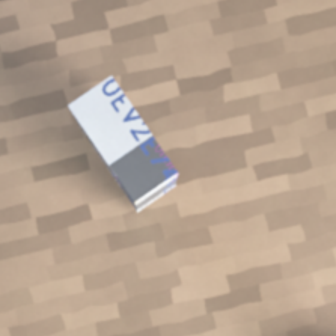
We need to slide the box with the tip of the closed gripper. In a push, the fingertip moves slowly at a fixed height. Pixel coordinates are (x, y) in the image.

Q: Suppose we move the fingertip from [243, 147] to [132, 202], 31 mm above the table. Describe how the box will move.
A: It slides, and turns clockwise by about 45° (seen from above).

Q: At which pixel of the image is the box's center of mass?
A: [125, 148]

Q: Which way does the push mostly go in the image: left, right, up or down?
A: left
